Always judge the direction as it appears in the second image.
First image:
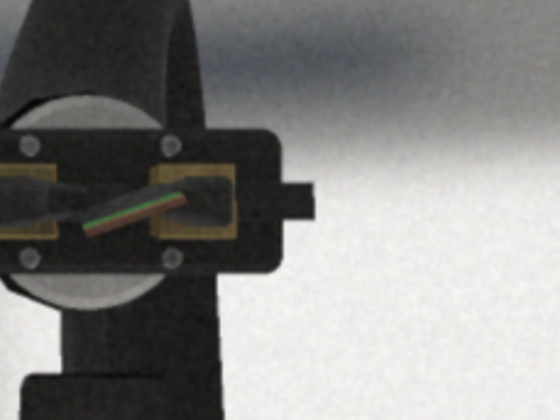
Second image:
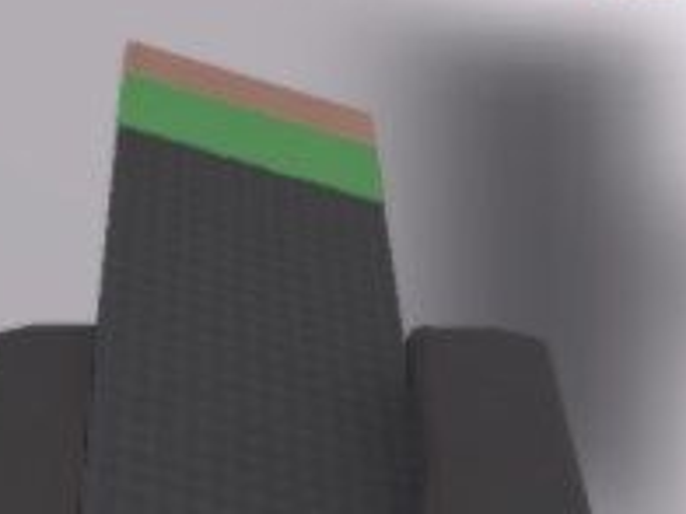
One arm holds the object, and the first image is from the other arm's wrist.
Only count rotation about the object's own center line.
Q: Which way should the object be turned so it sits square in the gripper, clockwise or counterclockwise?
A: counterclockwise
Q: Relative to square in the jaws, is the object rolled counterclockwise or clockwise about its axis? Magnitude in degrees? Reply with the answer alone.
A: clockwise, 19°
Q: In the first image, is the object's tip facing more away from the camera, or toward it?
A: toward
